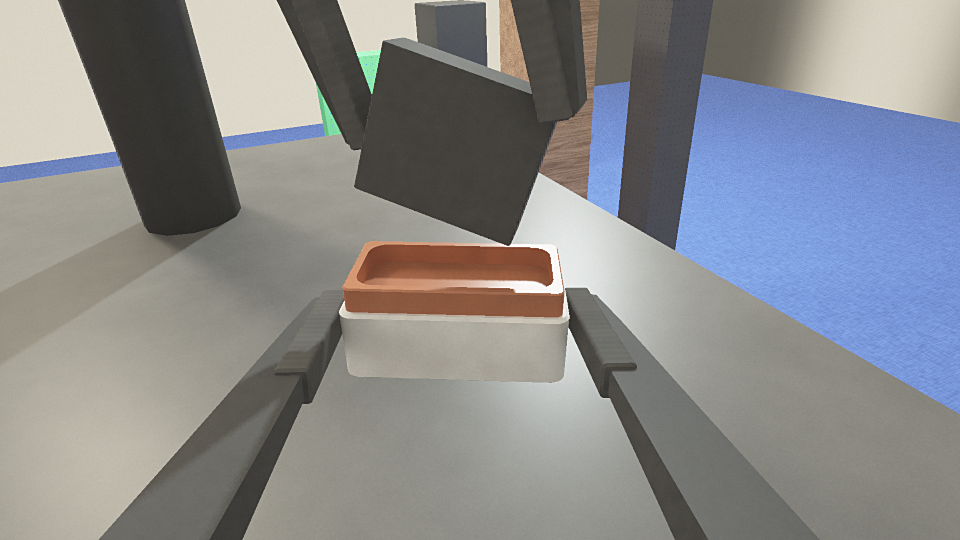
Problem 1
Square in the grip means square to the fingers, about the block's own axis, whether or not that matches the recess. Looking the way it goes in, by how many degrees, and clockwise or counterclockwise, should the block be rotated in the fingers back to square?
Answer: It should be rotated 19° clockwise back to square.
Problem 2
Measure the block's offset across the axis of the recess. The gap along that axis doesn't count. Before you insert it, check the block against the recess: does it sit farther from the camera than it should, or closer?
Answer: Farther
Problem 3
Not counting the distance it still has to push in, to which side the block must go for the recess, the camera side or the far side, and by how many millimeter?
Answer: To the camera side, 4.3 mm.
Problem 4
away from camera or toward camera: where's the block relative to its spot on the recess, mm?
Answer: away from camera, 4.3 mm
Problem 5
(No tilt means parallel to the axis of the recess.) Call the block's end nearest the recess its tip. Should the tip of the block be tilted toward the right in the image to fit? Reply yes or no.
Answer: yes
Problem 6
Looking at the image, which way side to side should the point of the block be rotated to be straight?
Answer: Right
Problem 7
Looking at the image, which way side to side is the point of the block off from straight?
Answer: Left
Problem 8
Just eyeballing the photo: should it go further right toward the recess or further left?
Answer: It should go further right.
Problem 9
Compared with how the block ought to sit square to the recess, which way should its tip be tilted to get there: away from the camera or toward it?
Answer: Toward it
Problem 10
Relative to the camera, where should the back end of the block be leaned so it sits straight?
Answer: Away from the camera
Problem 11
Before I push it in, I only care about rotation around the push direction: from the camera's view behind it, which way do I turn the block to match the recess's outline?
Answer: Counterclockwise
